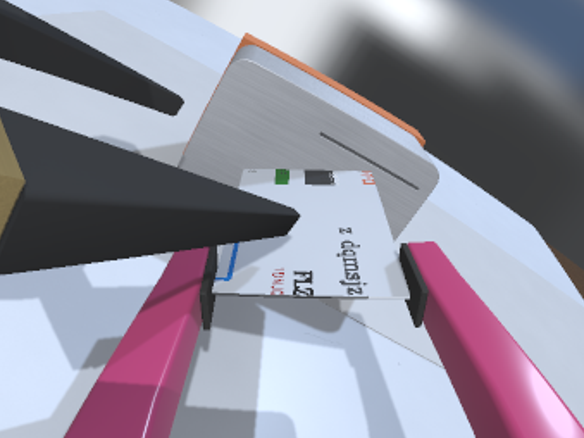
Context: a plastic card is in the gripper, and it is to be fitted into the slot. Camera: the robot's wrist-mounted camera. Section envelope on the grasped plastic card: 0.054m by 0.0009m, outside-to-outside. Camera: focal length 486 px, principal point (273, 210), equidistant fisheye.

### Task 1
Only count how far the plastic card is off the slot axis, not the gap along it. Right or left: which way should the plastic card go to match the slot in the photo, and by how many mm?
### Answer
Right, 28 mm
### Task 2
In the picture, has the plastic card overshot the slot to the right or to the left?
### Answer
It has overshot to the left.
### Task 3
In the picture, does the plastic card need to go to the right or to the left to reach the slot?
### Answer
It needs to go to the right.
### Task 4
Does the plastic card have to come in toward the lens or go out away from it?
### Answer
out
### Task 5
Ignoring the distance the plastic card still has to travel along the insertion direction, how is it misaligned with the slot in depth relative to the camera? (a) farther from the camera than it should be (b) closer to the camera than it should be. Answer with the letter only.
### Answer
b
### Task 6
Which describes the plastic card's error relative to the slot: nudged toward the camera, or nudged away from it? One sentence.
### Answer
It's nudged toward the camera.
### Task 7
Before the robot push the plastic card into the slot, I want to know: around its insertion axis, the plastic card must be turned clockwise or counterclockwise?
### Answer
Clockwise
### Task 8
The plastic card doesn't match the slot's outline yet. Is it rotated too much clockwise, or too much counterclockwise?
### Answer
It's rotated too much counterclockwise.
